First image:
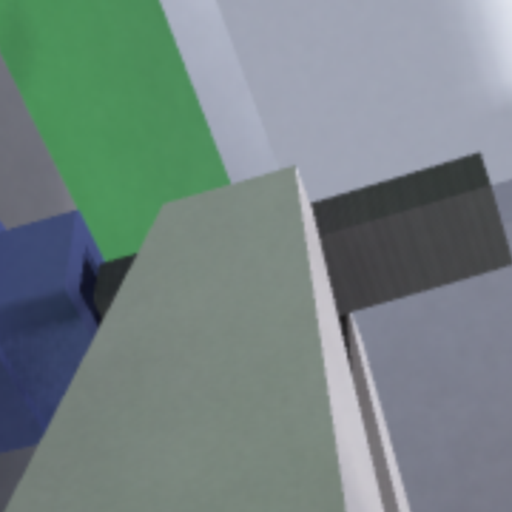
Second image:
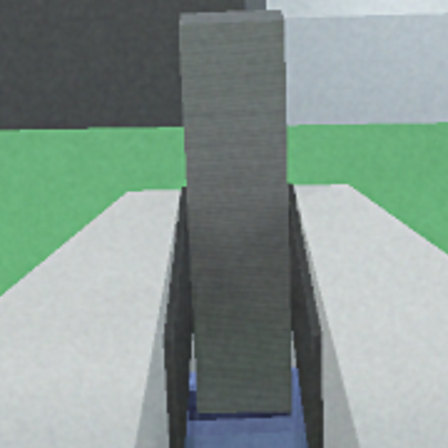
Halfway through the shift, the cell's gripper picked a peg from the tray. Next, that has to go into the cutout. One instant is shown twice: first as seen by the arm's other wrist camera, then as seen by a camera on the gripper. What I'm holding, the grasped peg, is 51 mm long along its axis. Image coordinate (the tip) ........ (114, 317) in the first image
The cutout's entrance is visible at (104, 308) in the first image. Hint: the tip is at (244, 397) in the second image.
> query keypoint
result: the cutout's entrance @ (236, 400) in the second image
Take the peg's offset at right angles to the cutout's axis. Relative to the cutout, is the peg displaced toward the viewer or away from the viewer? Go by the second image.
Toward the viewer
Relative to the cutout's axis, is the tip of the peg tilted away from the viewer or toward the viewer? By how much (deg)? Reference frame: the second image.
0°
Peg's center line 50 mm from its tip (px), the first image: (488, 210)
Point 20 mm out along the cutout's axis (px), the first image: (248, 268)
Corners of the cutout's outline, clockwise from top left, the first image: (87, 250), (124, 322), (121, 365), (81, 291)
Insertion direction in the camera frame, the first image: [-0.95, 0.30, 0.13]
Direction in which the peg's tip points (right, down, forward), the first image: [-0.95, 0.30, 0.13]
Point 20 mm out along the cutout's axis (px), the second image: (231, 262)
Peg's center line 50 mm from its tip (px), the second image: (231, 26)
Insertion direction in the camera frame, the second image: [0.05, 0.96, 0.29]
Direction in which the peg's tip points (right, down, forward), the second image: [0.05, 0.96, 0.29]
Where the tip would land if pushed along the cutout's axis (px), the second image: (244, 404)
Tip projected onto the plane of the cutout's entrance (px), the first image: (106, 320)
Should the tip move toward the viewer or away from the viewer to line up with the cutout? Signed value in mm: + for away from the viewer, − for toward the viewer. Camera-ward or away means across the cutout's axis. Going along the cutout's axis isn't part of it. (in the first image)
0.4
